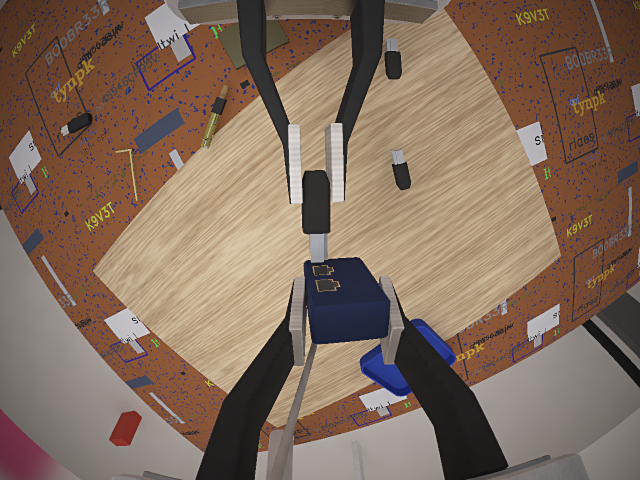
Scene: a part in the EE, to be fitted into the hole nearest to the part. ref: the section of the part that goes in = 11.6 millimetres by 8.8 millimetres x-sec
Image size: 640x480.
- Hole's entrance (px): [321, 270]
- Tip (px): [316, 258]
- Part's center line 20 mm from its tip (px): [315, 220]
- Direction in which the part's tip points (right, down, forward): [0.02, 0.96, 0.28]
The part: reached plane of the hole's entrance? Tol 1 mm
No
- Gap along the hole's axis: 5.2 mm
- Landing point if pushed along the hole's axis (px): [316, 268]
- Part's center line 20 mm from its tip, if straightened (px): [315, 220]
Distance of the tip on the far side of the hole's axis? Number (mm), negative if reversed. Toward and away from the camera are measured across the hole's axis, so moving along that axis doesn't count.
+3.0
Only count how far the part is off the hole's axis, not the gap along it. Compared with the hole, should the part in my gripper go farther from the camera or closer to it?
It should go closer to the camera.
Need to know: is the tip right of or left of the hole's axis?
Left
